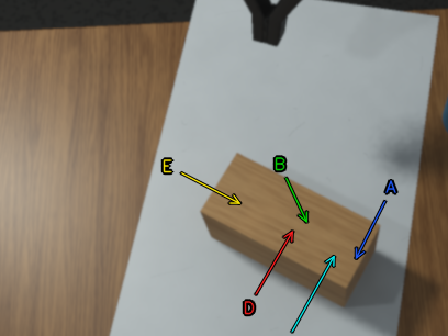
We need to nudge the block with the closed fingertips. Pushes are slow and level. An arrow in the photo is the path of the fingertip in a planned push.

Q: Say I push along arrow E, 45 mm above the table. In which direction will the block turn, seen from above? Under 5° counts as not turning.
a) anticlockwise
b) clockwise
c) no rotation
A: c
